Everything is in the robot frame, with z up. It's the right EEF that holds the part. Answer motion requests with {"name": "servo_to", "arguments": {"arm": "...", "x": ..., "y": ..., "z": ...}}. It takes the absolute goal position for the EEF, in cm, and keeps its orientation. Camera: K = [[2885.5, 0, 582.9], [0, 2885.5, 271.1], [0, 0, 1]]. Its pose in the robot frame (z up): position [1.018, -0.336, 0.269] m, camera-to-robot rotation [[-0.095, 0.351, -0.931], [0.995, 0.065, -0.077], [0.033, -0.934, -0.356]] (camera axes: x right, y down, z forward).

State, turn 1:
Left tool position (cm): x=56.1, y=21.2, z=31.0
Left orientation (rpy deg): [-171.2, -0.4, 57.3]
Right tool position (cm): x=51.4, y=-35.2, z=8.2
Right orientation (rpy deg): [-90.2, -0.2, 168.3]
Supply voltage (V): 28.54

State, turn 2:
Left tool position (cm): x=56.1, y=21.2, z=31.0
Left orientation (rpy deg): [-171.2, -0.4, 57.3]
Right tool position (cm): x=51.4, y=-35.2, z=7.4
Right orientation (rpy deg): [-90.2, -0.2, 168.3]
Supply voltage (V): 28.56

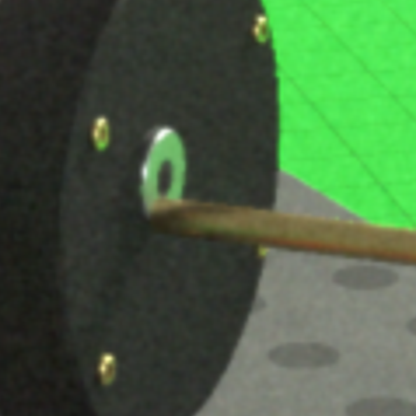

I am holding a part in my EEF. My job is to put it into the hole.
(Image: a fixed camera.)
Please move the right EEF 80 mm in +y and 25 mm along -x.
{"name": "servo_to", "arguments": {"arm": "right", "x": 48.9, "y": -27.2, "z": 7.4}}
